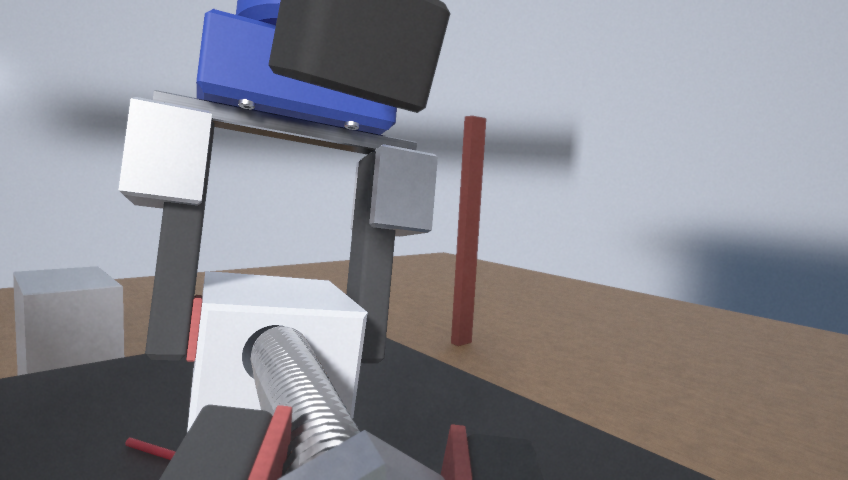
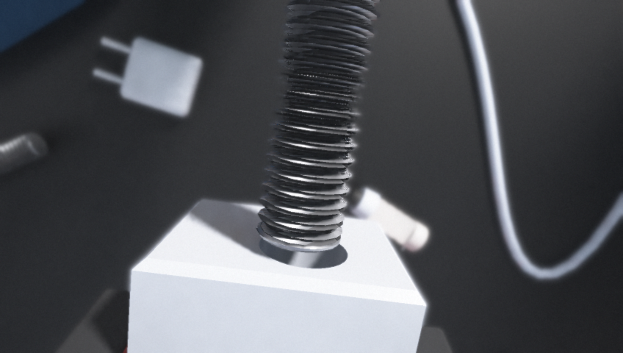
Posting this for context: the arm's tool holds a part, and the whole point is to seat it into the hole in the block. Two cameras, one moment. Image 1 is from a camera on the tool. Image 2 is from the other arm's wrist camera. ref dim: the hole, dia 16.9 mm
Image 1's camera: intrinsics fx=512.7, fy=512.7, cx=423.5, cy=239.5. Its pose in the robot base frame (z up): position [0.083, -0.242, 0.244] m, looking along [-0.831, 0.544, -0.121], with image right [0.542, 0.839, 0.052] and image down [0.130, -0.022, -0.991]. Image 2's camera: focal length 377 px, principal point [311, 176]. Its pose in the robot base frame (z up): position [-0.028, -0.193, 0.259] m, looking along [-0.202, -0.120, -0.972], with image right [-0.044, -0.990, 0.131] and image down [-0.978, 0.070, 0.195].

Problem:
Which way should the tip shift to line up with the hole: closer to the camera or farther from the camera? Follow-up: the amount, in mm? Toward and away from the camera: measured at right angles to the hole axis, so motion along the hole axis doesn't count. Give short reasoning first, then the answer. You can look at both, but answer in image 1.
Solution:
Image 1: tip at [280, 352], hole at [273, 354]
Image 2: tip at [298, 235], hole at [303, 247]
Let g be the gap along the axis, d the offset away from image 1's camera, and s the offset to the right in image 1
s ≈ 1.8 mm
In image 1 it looks 0.3 mm out along the axis: 0.32 g + 0.95 d - 0.02 s = 0.3
In image 2 it looks 2.0 mm out along the axis: 0.92 g + 0.34 d - 0.19 s = 2.0
Solving: g = 2.8 mm, d = -0.6 mm
So: Farther, 0.6 mm
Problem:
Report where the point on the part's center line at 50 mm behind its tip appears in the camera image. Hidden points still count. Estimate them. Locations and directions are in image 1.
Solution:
[311, 433]
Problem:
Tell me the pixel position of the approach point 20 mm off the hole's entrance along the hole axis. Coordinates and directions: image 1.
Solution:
[282, 379]
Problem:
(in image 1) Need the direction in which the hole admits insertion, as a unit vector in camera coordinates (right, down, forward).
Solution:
[-0.38, -0.10, 0.92]
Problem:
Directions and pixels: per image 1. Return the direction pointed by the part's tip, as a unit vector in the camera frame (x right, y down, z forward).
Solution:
[-0.38, -0.10, 0.92]
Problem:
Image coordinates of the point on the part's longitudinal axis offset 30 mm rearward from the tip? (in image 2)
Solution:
[323, 68]
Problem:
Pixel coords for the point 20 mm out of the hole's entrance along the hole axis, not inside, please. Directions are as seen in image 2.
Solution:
[319, 143]
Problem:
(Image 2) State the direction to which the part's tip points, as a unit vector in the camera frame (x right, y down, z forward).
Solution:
[-0.15, 0.97, 0.21]
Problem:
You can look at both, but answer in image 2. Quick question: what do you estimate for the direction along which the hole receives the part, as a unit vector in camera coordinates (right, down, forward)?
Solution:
[-0.14, 0.97, 0.21]
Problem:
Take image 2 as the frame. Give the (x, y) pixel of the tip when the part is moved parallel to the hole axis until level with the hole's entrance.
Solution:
[296, 249]
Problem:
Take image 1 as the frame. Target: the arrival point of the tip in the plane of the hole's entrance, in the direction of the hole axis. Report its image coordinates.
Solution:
[278, 350]
